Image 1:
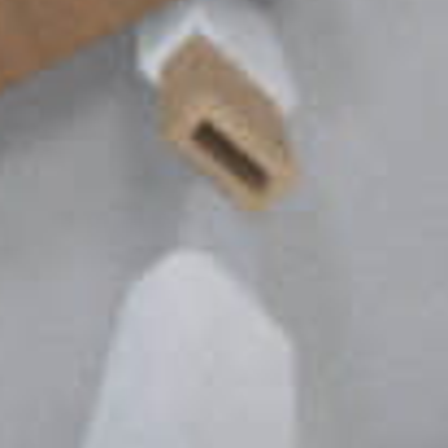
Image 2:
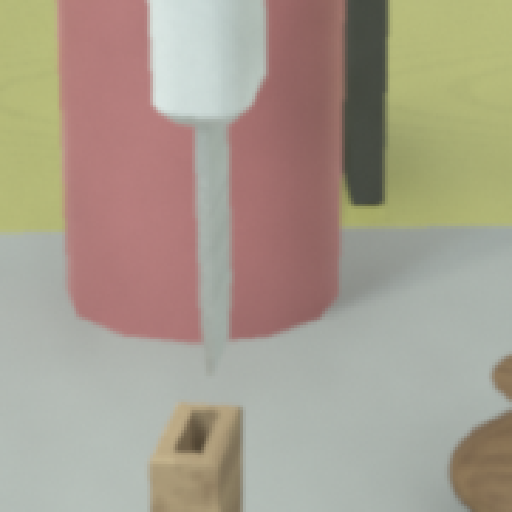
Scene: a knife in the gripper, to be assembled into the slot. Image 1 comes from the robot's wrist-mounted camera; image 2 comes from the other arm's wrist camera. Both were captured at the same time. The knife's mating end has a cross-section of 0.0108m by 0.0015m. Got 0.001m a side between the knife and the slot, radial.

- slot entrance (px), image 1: (231, 158)
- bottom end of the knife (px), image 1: (224, 205)
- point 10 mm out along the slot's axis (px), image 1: (237, 190)
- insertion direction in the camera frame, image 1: [0.00, -0.27, 0.96]
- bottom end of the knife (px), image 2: (217, 357)
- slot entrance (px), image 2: (197, 430)
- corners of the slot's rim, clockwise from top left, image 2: (192, 409), (220, 411), (201, 453), (172, 451)
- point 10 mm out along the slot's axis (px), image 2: (196, 355)
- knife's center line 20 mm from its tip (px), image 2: (213, 208)
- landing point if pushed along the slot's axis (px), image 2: (218, 431)
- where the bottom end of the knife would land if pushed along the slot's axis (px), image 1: (219, 172)
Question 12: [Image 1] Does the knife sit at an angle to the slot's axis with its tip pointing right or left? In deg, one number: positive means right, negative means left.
5
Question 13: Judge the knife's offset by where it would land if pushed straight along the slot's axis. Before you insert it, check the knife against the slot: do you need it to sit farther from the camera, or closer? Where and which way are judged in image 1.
Closer
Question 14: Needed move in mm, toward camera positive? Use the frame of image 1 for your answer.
1.8 mm
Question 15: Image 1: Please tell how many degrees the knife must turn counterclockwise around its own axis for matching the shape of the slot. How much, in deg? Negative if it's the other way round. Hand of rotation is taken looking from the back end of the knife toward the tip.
2
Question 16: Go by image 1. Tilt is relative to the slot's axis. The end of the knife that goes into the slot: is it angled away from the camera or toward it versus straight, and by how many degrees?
Away from the camera, 6°
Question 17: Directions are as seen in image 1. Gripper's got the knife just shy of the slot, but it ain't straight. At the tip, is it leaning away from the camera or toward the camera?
Away
